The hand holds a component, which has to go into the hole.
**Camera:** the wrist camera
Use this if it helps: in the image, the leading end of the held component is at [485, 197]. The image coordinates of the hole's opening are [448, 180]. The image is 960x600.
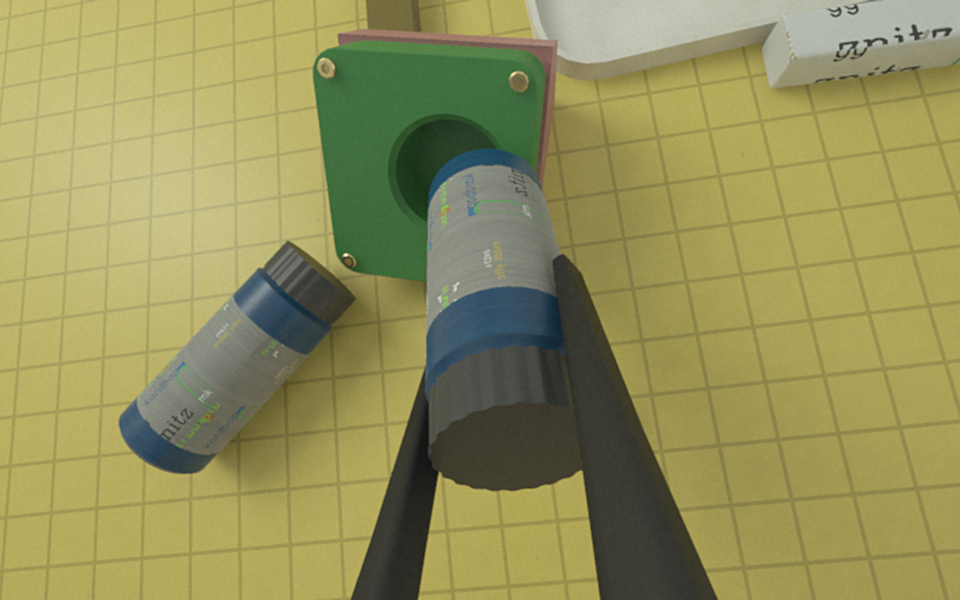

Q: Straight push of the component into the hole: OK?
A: Not yet. Swing the component's rear end 14 degrees left and 13 degrees up in the image, pivoting on its leading end. Move the component 0.0128 m left and 0.0025 m up in the image. Then push it straight in.

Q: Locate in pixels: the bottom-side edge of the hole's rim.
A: [450, 232]

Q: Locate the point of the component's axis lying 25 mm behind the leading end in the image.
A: [491, 249]

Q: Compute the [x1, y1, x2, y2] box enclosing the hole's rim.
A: [393, 120, 505, 232]

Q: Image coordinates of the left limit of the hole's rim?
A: [394, 176]

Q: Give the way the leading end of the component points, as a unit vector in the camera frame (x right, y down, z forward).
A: [-0.06, -0.70, 0.71]

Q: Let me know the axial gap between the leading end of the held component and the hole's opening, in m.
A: 0.0060

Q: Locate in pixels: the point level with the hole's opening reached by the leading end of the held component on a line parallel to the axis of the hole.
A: [488, 190]
